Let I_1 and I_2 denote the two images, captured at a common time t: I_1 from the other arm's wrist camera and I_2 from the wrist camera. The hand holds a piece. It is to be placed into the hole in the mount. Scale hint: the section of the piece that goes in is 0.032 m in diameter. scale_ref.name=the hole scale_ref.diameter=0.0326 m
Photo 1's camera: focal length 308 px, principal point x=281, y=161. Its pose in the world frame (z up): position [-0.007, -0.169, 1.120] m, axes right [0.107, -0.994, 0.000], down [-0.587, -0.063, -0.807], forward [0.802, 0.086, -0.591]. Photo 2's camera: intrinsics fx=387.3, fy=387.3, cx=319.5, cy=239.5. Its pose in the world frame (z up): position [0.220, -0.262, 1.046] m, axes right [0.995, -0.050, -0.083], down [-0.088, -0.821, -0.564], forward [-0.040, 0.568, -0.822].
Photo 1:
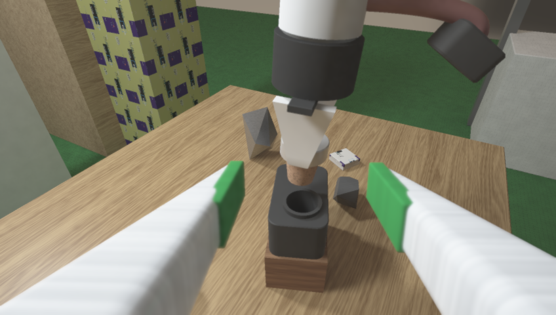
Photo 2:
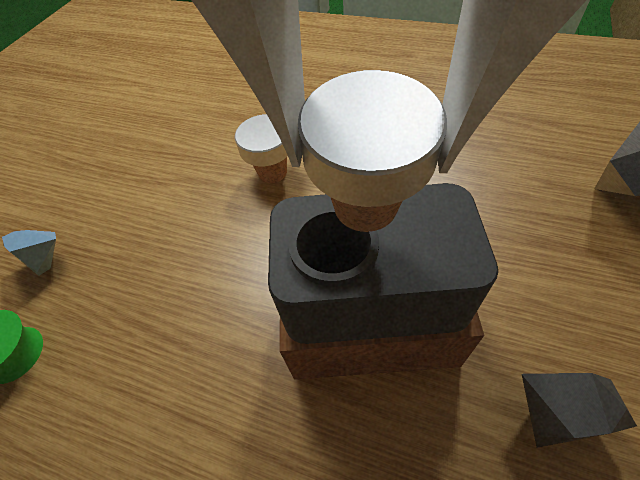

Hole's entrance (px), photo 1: x=302, y=201
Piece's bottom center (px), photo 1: x=300, y=177
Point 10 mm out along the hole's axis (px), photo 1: x=302, y=193
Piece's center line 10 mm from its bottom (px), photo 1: x=301, y=169
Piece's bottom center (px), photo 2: x=365, y=205
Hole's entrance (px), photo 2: x=333, y=240
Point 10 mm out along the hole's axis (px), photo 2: x=332, y=227
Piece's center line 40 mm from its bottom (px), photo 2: x=370, y=130
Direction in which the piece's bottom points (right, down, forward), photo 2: [0.06, 0.51, 0.86]
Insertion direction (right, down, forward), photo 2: [0.08, 0.56, 0.82]
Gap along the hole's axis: 18 mm
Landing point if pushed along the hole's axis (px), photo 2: x=365, y=231
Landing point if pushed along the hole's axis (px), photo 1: x=299, y=191
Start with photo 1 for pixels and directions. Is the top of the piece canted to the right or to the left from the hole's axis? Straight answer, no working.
Right
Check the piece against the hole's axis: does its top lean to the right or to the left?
Right
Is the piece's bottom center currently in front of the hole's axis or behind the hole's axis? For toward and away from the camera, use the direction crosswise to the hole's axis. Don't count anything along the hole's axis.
Behind
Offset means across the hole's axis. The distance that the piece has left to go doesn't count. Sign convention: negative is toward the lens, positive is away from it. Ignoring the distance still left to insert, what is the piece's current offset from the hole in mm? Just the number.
14
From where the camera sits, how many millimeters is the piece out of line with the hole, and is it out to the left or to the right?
3 mm, to the left
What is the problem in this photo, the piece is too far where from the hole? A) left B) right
A
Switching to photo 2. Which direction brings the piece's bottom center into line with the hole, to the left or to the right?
Left
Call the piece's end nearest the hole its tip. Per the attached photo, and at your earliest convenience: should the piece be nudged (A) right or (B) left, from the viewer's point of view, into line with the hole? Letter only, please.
B
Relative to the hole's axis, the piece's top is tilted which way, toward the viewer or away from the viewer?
Toward
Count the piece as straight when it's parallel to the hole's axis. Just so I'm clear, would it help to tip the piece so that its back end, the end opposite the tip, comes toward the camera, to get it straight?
No
